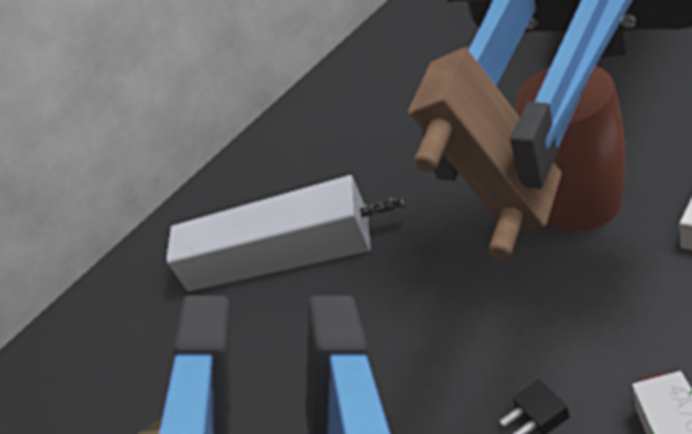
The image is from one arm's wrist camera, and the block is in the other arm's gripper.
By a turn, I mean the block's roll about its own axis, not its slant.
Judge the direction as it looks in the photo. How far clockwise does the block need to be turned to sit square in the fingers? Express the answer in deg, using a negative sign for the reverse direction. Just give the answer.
+22.3
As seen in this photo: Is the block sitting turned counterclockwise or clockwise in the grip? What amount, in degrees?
22.3 degrees counterclockwise
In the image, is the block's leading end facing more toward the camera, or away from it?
Toward
